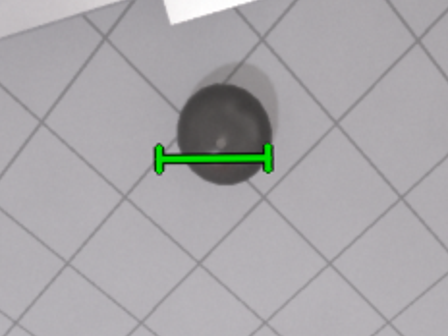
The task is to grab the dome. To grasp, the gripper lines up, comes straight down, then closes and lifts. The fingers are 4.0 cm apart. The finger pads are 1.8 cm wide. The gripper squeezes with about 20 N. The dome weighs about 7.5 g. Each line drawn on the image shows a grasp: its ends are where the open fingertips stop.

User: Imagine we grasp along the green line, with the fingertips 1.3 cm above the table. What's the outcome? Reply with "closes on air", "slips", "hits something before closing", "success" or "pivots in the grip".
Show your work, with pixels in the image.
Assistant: Open fingertips: [159, 159] and [268, 158]
Way in: clear.
The fingers overlap it by 0.5 cm from their tips.
They meet a corner or a slope.
That's too steep for friction to hold.
Answer: slips
